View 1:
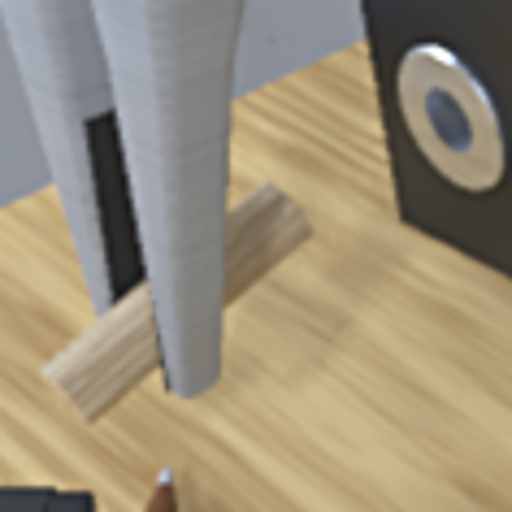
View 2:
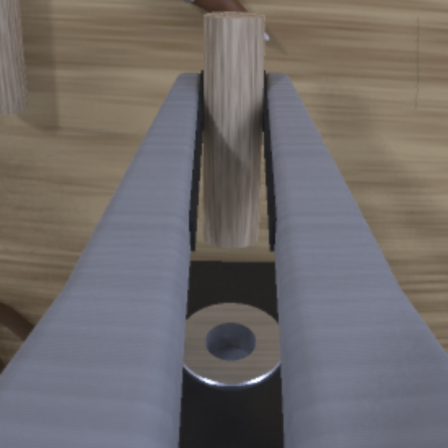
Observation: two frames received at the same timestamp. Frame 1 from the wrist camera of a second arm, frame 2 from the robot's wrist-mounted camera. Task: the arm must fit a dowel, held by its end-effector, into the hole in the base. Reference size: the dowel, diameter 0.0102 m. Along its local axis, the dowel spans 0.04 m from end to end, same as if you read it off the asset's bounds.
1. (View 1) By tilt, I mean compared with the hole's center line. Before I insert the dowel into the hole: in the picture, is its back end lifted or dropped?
Dropped

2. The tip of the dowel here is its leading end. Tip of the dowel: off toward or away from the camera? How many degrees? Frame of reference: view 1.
Toward, 9°

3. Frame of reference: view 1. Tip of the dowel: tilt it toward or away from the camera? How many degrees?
Away, 9°
